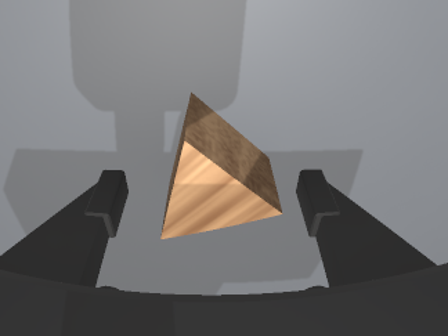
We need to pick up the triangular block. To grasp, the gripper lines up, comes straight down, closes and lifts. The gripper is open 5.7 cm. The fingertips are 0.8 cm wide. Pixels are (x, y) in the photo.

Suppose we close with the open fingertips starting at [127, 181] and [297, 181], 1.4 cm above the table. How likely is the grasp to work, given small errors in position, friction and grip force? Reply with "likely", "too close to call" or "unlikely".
likely
